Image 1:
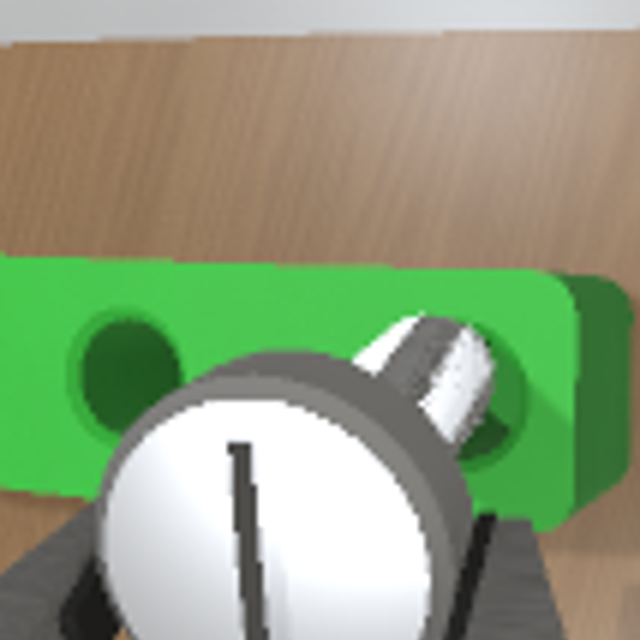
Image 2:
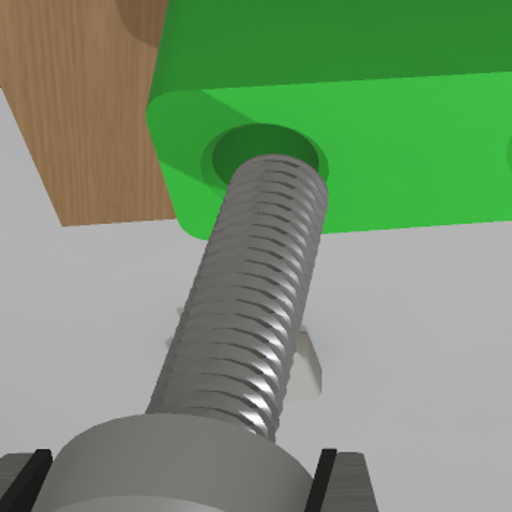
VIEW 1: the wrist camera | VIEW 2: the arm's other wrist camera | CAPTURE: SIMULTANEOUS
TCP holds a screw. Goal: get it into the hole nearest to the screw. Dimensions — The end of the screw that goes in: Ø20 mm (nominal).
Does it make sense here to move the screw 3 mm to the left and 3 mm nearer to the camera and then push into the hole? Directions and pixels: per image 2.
No. Tilt the screw's back end 8° to the right and 8° further from the camera, pivoting on its leading end. Then make that move, and push it straight in.
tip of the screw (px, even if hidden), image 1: (434, 375)
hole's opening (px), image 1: (454, 396)
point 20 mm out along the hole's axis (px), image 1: (415, 405)
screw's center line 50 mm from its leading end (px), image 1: (354, 463)
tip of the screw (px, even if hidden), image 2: (280, 192)
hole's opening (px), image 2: (265, 169)
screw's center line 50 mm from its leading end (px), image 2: (224, 381)
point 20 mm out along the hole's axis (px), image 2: (259, 246)
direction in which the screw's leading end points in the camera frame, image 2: [-0.01, -0.58, 0.81]
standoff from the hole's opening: 3 mm
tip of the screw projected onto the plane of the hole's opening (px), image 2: (280, 180)
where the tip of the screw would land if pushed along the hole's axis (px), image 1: (439, 374)
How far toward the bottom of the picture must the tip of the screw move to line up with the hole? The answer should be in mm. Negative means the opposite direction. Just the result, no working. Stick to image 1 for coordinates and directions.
4
